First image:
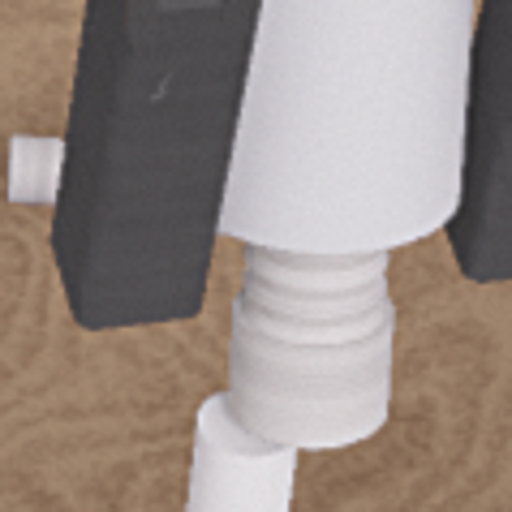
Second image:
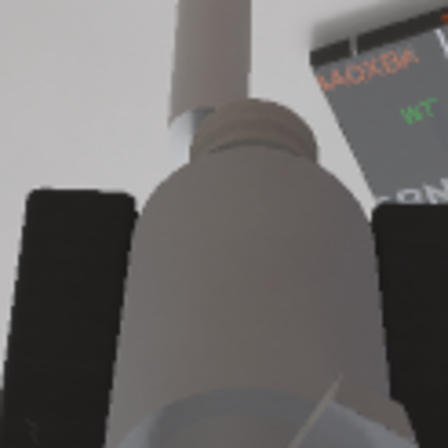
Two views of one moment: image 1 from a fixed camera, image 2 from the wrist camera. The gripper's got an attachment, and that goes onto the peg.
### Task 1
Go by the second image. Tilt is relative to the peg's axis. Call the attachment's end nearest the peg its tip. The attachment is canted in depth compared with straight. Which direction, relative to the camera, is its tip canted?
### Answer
Away from the camera
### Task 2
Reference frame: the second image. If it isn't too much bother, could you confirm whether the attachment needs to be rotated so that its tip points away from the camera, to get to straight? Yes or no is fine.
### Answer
No
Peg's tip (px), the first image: (248, 422)
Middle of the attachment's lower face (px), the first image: (308, 408)
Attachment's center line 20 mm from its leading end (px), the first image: (321, 159)
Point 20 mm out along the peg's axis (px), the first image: (276, 205)
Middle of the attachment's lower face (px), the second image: (254, 156)
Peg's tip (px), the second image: (207, 140)
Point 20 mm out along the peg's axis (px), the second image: (199, 292)
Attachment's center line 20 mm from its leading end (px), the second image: (252, 269)
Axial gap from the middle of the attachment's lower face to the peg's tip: 1.2 mm
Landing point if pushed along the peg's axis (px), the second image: (254, 147)
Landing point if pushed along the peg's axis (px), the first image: (306, 421)
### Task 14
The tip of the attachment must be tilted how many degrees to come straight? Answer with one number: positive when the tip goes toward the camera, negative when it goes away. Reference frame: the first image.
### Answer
-10°
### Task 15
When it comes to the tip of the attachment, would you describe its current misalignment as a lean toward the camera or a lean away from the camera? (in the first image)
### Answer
Toward
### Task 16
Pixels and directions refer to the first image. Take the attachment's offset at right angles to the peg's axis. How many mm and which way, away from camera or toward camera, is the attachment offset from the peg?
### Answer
0.9 mm away from the camera.
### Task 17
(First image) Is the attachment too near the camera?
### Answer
No
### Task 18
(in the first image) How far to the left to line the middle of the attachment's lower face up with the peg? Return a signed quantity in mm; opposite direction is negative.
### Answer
4.0
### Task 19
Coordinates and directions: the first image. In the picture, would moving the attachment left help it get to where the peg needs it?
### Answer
Yes
